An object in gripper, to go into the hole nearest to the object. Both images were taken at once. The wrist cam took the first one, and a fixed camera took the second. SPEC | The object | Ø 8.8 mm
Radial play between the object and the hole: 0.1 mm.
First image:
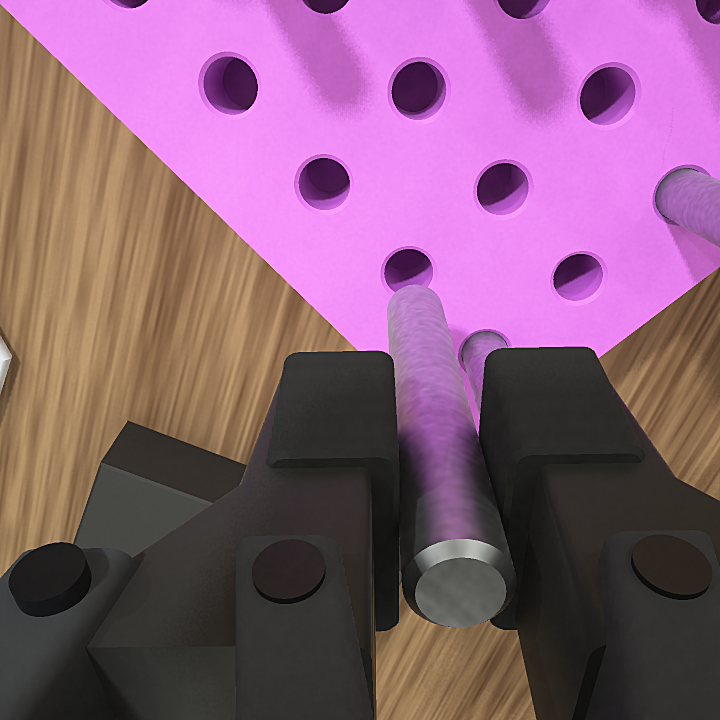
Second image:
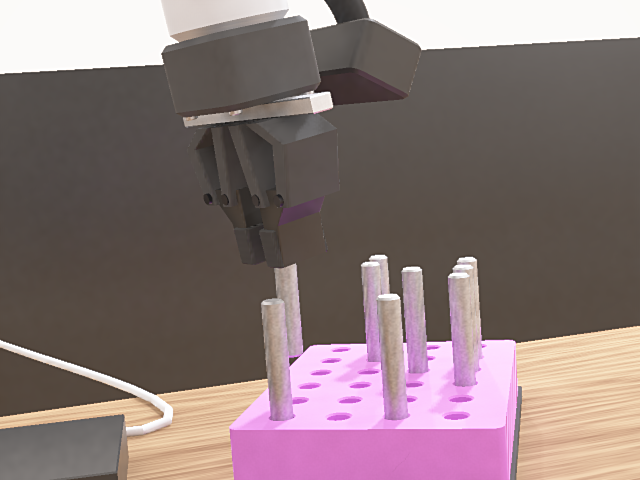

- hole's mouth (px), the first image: (408, 273)
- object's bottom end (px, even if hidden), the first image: (414, 309)
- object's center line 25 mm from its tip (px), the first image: (425, 378)
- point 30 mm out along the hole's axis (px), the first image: (419, 336)
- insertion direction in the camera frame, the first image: [0.02, -0.41, 0.91]
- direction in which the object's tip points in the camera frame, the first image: [0.02, -0.41, 0.91]
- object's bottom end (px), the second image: (292, 355)
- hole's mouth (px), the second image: (296, 400)
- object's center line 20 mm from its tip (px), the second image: (288, 306)
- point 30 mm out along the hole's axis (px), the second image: (290, 327)
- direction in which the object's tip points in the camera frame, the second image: [0.08, 0.99, 0.11]
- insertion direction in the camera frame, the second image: [0.08, 0.99, 0.11]
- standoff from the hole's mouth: 18.7 mm
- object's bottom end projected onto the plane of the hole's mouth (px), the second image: (296, 400)
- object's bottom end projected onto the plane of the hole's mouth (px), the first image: (408, 273)
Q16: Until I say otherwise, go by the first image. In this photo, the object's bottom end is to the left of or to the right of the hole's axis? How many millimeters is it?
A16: 0.0 mm
